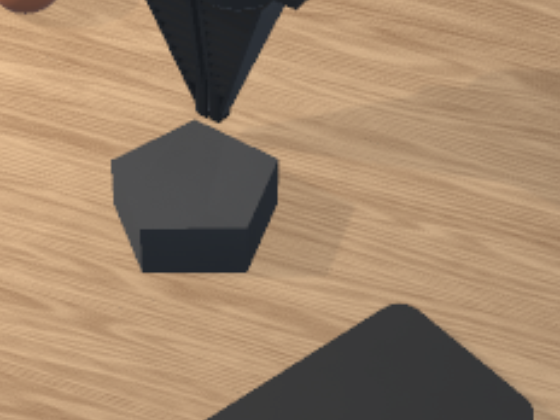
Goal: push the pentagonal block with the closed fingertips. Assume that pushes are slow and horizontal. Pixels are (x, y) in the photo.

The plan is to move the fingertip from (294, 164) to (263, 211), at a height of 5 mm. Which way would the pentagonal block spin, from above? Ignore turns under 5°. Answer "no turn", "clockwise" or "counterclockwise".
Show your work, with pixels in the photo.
In the photo, it goes mostly down.
The center of mass is at (194, 200). Projected to the push's height, it's at (195, 212).
The push's line passes right of the center of mass.
Pushing down, right of the center of mass, turns it clockwise.
Answer: clockwise
